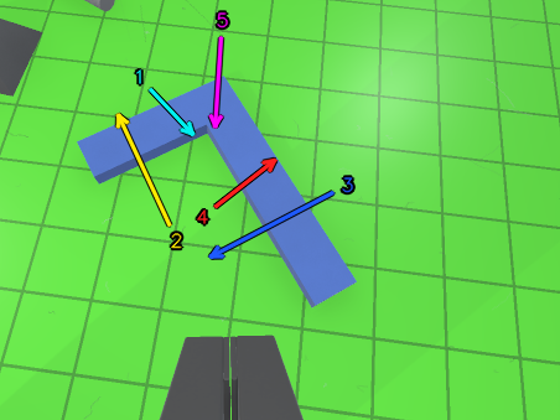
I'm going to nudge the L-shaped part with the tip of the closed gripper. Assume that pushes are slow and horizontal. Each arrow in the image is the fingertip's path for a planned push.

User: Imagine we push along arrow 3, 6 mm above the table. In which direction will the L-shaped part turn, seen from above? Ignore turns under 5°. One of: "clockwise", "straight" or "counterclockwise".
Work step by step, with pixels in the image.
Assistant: The push goes from (332, 193) to (211, 256).
In the image, it goes mostly left.
The center of mass is at (224, 167).
The push's line passes below the center of mass.
Pushing left, below the center of mass, turns it clockwise.
Answer: clockwise
